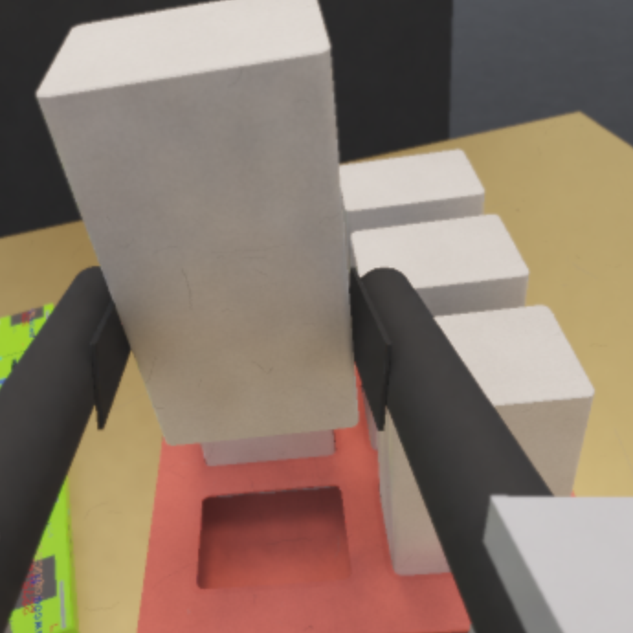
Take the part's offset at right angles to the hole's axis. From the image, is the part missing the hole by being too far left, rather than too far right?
No
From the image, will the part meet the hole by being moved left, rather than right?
Yes
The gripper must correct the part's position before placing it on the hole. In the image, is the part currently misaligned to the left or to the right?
To the right
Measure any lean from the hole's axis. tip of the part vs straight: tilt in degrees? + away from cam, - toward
+2°
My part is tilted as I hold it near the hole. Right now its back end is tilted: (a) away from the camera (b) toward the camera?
b
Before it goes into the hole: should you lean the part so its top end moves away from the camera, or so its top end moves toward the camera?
away
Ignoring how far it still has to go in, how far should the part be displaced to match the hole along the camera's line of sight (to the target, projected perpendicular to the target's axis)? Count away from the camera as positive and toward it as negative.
+2.9 mm
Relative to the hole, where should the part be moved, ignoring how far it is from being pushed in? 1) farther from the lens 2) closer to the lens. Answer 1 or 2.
1
